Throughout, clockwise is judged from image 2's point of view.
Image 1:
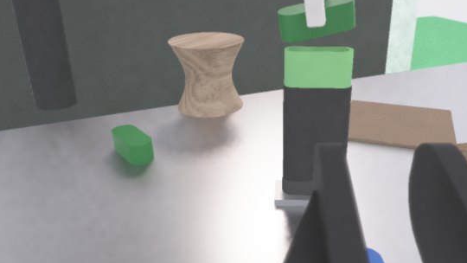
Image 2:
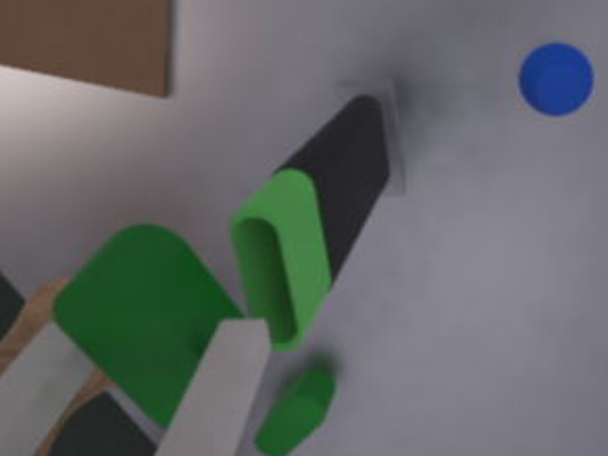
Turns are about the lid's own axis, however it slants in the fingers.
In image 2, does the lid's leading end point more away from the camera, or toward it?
Away
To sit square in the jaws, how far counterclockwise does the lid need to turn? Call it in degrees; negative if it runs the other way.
-24.1
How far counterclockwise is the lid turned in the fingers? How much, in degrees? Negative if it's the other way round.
24.1
